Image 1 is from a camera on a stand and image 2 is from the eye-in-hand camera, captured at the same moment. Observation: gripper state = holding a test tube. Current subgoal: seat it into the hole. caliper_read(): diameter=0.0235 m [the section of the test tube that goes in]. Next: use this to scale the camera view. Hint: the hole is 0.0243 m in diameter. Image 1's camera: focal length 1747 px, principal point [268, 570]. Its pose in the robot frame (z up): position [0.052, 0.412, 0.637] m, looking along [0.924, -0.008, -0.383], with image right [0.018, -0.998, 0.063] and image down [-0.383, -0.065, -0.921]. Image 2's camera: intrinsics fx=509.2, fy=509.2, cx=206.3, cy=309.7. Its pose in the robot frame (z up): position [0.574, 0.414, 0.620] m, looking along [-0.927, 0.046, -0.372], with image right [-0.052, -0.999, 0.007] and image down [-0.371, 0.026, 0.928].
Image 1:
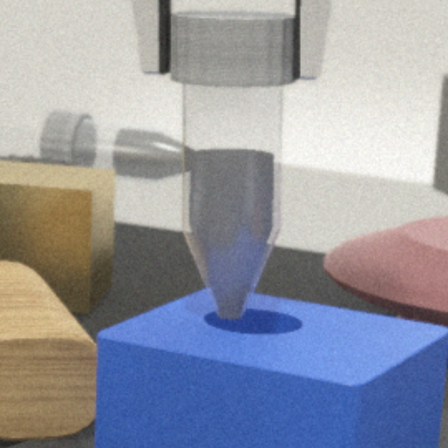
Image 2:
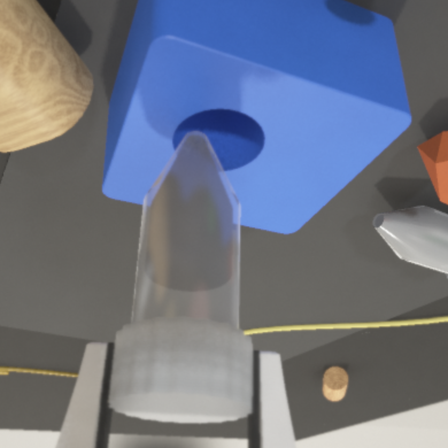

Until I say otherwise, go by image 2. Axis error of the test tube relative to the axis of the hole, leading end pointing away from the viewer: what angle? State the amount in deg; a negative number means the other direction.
1

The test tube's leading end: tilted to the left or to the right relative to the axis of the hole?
Right

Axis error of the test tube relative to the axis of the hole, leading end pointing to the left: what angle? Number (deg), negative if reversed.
-2

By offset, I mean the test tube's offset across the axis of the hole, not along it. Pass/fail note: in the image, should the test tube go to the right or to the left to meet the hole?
To the right

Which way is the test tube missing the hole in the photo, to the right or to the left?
It's missing it to the left.

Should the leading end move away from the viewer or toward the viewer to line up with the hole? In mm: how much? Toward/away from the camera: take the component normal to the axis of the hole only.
1.9 mm away

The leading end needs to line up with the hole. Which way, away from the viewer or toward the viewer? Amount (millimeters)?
1.9 mm away
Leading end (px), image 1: [229, 316]
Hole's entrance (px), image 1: [253, 321]
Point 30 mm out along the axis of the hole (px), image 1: [261, 197]
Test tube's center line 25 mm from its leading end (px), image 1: [231, 213]
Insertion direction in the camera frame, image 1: [-0.06, 0.92, 0.38]
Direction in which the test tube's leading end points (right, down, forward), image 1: [-0.02, 0.93, 0.36]
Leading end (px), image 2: [196, 139]
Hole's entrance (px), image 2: [218, 142]
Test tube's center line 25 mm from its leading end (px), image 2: [191, 221]
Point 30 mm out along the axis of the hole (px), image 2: [220, 243]
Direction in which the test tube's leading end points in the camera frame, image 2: [0.04, -0.92, 0.39]
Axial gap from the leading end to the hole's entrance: 0.3 mm
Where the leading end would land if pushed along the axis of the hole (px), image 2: [196, 138]
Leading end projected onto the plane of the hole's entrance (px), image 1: [229, 317]

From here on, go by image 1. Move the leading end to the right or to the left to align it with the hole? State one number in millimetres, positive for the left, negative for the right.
-5.8

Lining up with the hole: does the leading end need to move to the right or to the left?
Right
